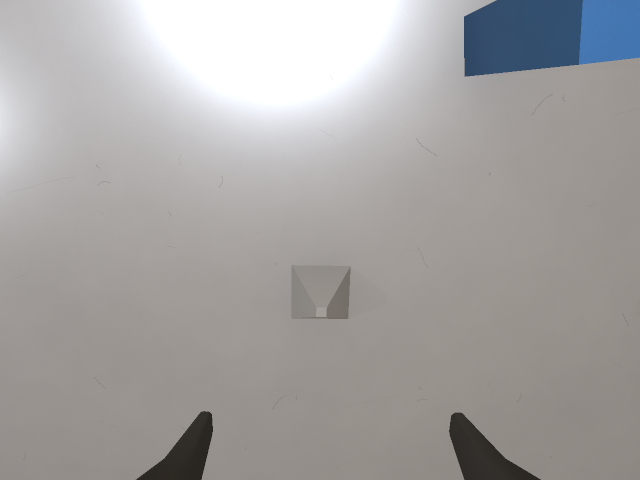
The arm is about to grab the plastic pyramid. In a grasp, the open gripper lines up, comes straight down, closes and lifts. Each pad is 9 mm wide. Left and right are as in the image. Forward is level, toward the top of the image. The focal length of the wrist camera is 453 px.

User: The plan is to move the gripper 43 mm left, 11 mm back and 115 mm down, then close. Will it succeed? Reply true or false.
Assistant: false
